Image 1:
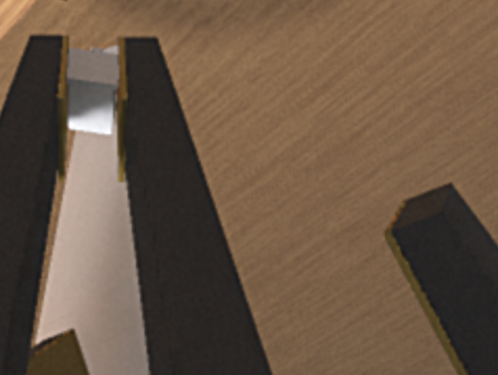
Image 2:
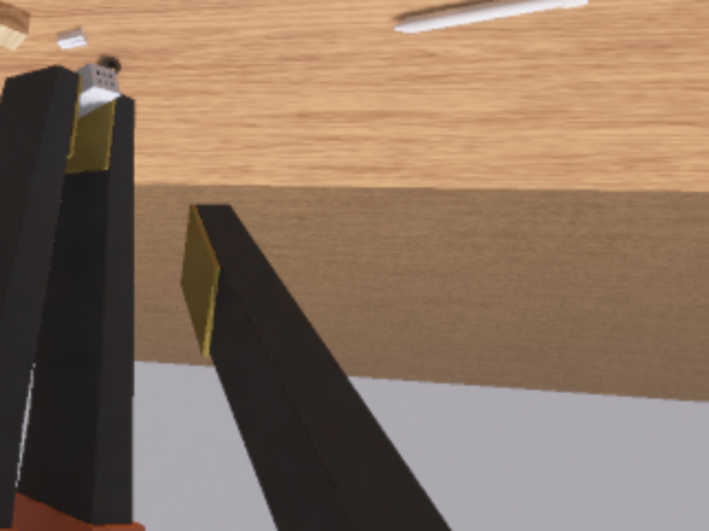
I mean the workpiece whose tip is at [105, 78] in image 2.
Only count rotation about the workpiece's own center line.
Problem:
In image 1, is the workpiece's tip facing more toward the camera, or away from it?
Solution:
away
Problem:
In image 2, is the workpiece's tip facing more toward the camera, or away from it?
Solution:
toward
